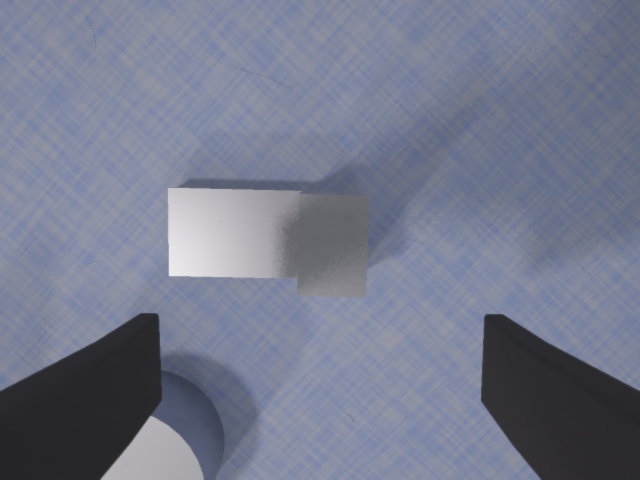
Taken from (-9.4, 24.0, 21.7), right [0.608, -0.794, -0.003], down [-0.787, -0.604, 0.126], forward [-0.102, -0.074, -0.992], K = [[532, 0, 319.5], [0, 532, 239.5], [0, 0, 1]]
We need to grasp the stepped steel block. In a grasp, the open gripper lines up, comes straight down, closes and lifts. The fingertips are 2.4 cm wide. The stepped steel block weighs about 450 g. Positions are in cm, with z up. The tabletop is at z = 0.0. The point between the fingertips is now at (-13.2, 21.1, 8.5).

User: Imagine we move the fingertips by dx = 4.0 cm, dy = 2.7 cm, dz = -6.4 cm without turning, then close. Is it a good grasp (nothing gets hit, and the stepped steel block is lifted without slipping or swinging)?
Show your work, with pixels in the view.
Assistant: Open fingertips: (216, 170) and (443, 170)
Their height above the table: 2.1 cm
Way in: clear.
The fingers overlap it by 2.2 cm from their tips.
Width at the pads: 2.3 cm
Once gripped, the pads press on it head-on.
Weight: about 450 g
Center of mass: (291, 235), 2.3 cm horizontally from the middle of where it's gripped
The pads can hold that.
Answer: Yes.

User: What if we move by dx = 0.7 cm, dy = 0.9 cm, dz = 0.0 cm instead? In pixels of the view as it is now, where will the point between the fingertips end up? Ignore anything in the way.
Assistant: (310, 318)

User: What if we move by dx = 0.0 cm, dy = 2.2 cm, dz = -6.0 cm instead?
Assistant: (273, 266)

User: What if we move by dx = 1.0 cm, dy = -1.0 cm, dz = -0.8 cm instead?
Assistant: (372, 343)

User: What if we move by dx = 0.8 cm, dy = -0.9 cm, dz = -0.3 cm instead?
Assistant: (368, 351)
